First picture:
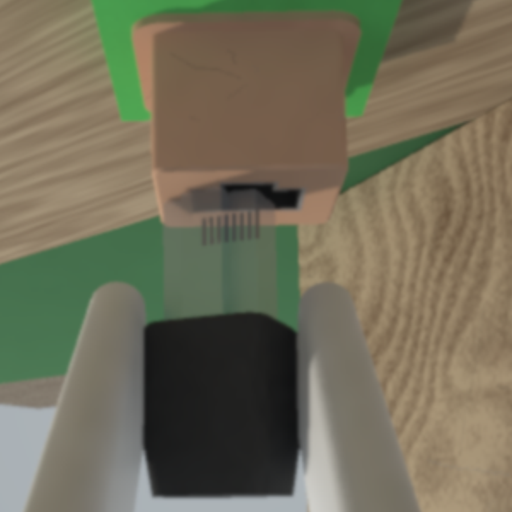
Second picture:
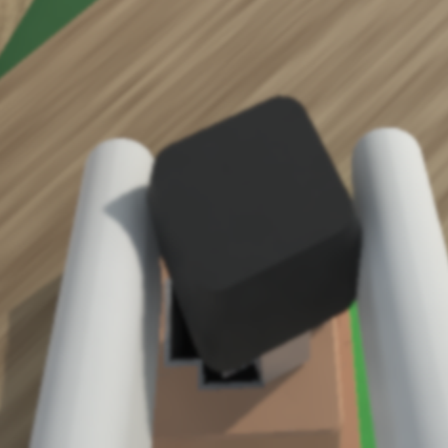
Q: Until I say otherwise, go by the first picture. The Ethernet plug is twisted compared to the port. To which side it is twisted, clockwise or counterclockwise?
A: Counterclockwise
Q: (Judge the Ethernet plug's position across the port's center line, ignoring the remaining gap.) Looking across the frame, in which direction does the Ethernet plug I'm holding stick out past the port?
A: To the left.
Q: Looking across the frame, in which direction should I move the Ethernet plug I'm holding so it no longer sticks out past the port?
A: To the right.
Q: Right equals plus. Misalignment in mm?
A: -3.4 mm
